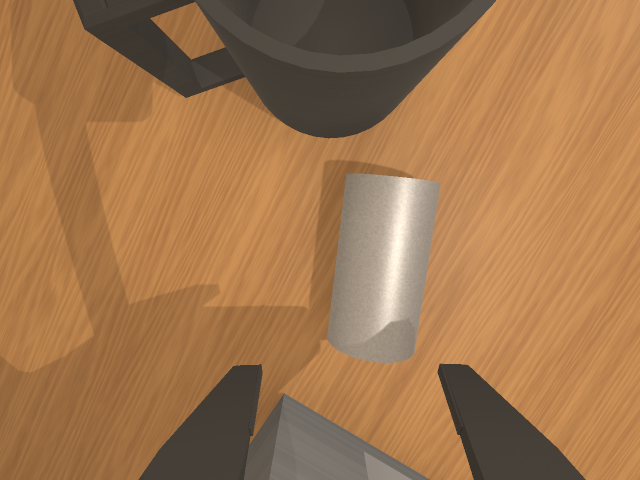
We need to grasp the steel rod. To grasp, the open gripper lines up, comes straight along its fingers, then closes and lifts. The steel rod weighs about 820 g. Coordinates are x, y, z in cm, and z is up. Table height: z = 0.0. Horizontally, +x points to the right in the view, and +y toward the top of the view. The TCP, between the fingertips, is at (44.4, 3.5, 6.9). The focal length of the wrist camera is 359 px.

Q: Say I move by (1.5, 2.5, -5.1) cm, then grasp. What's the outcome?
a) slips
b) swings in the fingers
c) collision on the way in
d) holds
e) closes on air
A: d

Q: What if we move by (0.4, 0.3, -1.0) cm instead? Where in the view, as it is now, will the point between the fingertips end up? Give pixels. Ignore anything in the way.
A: (359, 345)
